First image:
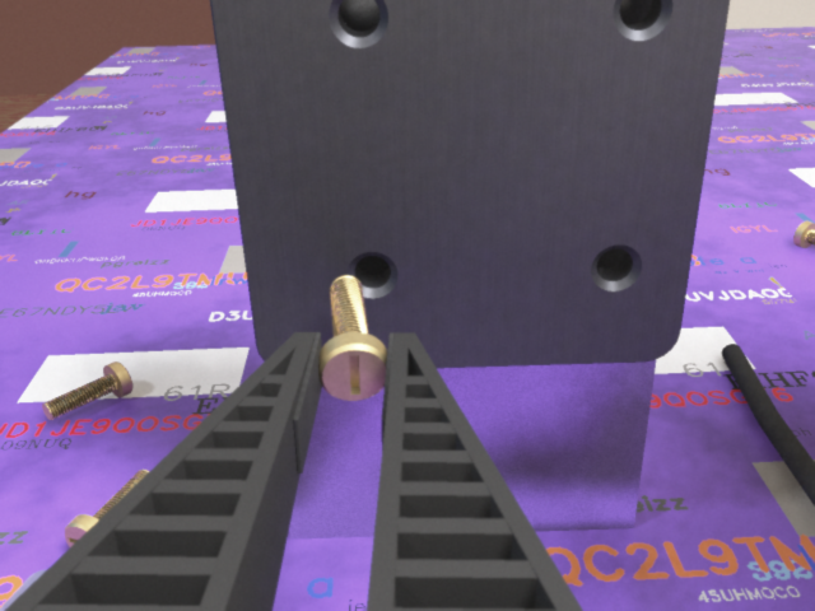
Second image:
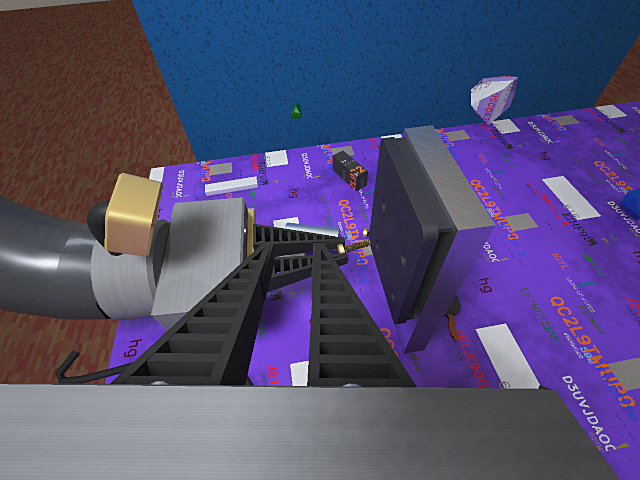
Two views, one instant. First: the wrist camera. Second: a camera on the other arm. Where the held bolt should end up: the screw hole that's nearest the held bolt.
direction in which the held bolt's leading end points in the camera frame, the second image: [0.96, -0.28, 0.04]

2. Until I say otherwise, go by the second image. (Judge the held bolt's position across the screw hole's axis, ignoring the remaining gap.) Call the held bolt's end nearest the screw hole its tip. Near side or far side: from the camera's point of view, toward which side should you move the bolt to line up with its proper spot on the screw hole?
Near side
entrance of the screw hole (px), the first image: x=372, y=275

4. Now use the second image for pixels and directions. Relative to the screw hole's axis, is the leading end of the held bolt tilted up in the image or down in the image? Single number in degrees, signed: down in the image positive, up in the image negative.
-8.2

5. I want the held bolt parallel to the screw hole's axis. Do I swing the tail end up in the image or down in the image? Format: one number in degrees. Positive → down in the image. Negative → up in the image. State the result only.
-8.2
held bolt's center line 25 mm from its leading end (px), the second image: x=340, y=251

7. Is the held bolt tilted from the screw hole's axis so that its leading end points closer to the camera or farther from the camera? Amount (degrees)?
closer, 1.6°

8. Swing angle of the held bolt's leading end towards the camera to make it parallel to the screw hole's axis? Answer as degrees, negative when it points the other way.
-1.6
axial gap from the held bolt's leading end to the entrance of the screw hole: 5 mm
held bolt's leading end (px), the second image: x=369, y=242
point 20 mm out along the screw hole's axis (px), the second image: x=352, y=249
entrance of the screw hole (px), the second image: x=377, y=246
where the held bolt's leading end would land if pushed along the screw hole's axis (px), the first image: x=347, y=277
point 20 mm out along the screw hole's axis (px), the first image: x=369, y=326
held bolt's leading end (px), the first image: x=346, y=288
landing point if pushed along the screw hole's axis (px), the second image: x=375, y=241

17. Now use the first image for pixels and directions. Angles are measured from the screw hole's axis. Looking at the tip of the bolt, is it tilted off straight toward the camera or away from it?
Toward

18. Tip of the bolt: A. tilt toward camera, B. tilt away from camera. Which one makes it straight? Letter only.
B

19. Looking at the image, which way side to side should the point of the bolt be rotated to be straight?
Right

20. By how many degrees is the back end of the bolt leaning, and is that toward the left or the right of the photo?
6.5°, toward the right.
